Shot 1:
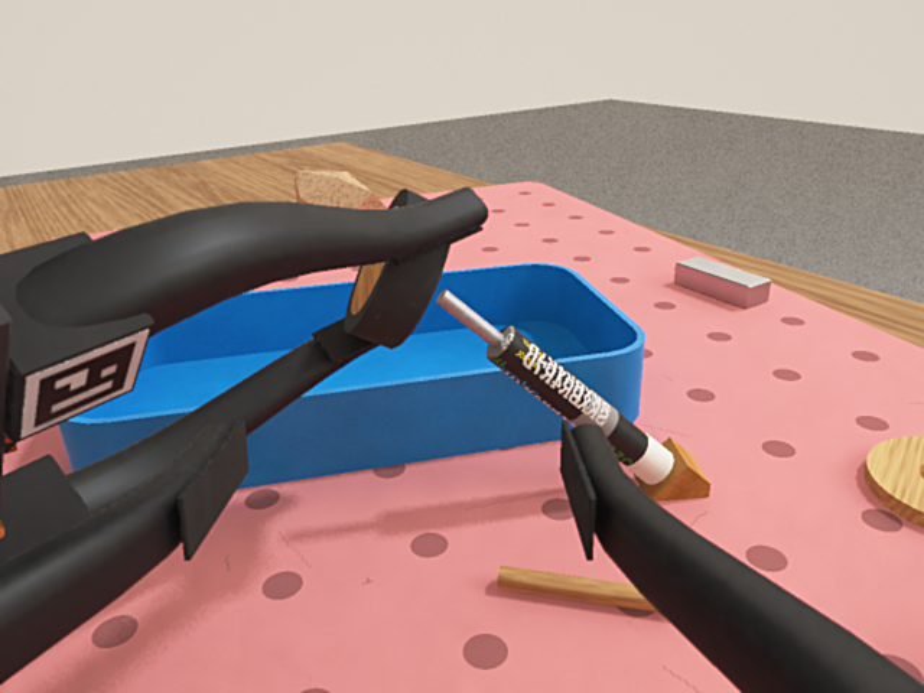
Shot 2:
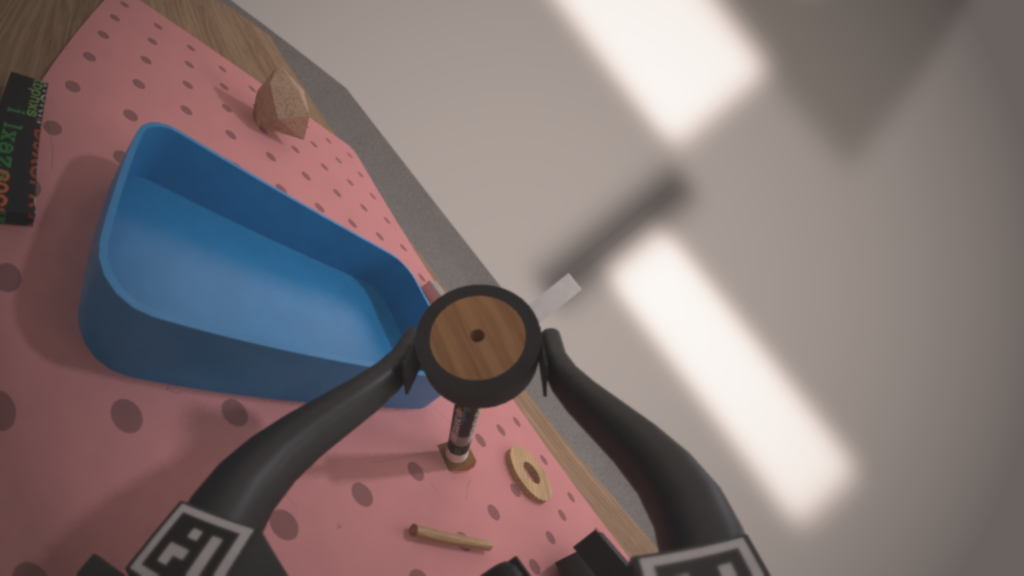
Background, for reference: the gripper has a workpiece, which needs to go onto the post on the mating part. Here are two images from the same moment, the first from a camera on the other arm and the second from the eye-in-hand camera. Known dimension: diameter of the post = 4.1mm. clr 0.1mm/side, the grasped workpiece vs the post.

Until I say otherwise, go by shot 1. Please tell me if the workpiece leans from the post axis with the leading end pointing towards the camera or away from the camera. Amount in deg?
0°
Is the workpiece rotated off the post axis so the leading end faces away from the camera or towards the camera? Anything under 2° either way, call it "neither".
neither
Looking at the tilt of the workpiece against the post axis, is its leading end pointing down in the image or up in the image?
up
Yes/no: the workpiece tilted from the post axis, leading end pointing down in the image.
no
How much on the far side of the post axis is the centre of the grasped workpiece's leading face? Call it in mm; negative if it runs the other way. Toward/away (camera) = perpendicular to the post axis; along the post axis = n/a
0.1
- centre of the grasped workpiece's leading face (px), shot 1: [420, 279]
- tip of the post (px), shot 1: [441, 296]
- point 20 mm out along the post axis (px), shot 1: [377, 245]
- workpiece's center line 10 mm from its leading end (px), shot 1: [382, 263]
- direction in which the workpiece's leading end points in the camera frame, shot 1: [0.88, 0.35, 0.31]
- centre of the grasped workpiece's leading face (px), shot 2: [480, 354]
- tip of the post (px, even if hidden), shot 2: [477, 365]
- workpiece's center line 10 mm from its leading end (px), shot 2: [477, 338]
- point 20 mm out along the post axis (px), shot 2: [486, 327]
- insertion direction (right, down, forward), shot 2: [-0.20, 0.70, 0.68]
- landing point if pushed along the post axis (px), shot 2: [477, 365]
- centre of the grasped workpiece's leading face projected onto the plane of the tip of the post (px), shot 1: [441, 296]
